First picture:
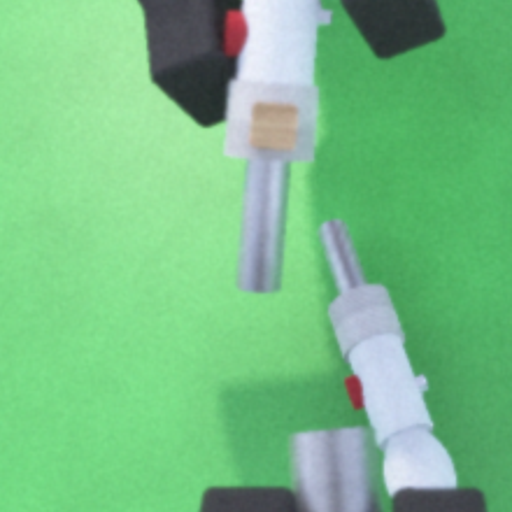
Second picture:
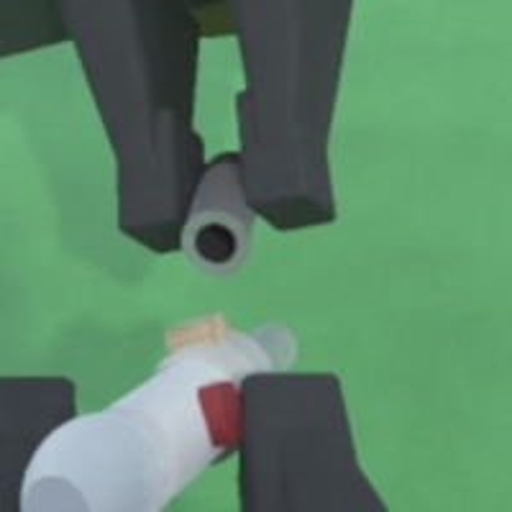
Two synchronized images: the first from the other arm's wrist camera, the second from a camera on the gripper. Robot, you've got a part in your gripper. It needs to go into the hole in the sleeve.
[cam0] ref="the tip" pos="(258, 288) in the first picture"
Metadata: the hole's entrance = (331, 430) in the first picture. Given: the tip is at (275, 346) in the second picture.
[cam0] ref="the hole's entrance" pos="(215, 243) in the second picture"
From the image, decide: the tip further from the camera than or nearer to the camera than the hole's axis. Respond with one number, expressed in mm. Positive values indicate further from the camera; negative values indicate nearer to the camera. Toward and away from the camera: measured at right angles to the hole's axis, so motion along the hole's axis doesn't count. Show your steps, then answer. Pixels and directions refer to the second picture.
The second picture: tip at (275, 346), hole at (215, 243)
The first picture: tip at (258, 288), hole at (331, 430)
Let g be the gap along the axis, d the offset away from the second picture's camera, and s the offset to the right in the second picture
s ≈ 10.5 mm
In the second picture it looks 9.8 mm out along the axis: 0.46 g + 0.89 d - 0.06 s = 9.8
In the first picture it looks 17.5 mm out along the axis: 1.0 g - 0.02 d - 0.01 s = 17.5
Solving: g = 17.7 mm, d = 2.6 mm
=> 2.6
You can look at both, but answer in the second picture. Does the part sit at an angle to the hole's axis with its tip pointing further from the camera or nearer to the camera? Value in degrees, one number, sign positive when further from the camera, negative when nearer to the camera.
13
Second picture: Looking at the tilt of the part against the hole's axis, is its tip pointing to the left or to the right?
Right
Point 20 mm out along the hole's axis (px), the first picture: (318, 254)
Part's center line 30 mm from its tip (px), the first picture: (277, 53)
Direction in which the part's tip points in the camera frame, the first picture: [-0.08, 0.99, -0.08]
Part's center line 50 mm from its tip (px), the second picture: (89, 491)
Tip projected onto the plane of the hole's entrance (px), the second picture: (284, 277)
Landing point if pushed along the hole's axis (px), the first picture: (265, 439)
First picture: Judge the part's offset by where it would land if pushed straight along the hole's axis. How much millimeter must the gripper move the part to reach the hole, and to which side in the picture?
7.7 mm to the right
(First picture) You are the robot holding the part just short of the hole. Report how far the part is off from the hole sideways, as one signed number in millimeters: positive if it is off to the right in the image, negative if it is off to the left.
-7.7 mm
